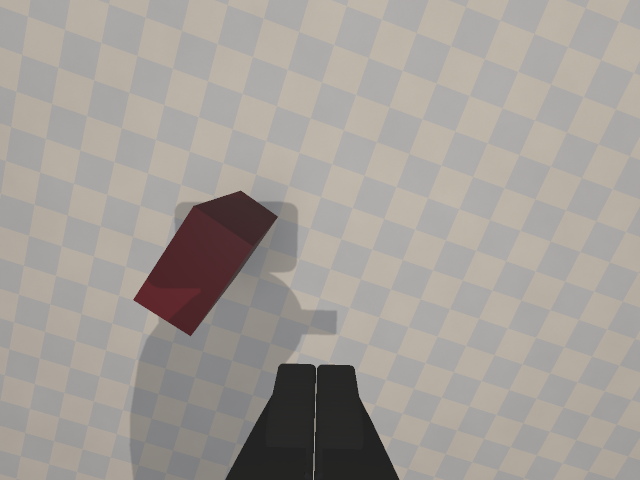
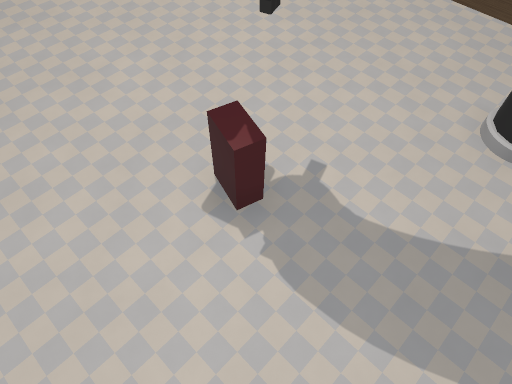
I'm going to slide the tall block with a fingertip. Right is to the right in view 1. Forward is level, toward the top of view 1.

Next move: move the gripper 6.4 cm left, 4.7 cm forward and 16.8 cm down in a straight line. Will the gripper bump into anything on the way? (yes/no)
yes
